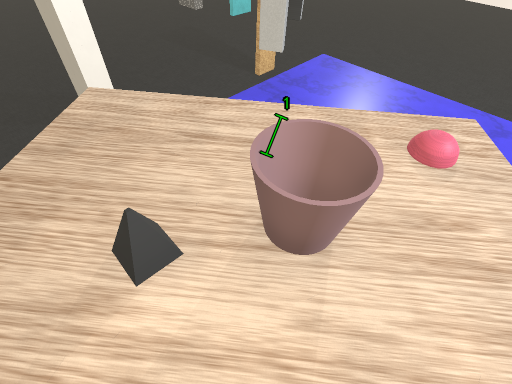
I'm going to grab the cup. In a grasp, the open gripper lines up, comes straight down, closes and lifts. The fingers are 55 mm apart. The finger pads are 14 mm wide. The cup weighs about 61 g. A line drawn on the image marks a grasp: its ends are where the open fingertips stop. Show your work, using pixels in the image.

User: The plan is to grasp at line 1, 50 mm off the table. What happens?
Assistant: Open fingertips: (266, 154) and (281, 116)
Way in: a finger hits the cup at (266, 129).
Answer: A finger hits the cup on the way in.
